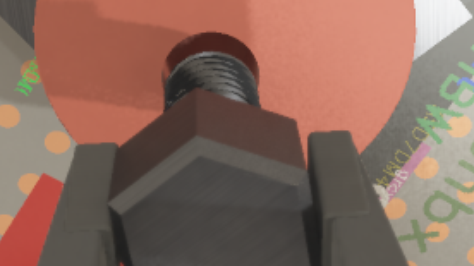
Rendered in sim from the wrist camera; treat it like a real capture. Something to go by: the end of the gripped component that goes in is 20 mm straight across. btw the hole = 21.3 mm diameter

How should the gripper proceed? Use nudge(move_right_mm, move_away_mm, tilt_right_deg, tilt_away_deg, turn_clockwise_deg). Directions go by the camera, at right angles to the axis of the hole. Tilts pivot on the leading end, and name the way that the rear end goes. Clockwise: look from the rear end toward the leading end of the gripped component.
nudge(0.0, -0.2, 0, 0, 0)
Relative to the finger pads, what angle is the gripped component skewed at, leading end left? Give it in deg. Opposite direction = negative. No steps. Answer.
-0.3
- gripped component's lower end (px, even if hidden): (211, 92)
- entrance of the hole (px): (210, 77)
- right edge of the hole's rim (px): (259, 75)
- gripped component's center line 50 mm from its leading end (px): (216, 222)
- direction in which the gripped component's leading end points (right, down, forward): [-0.03, -0.36, 0.93]
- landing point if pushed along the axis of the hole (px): (210, 78)
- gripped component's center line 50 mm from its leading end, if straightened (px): (218, 223)
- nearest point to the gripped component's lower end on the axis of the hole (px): (211, 91)
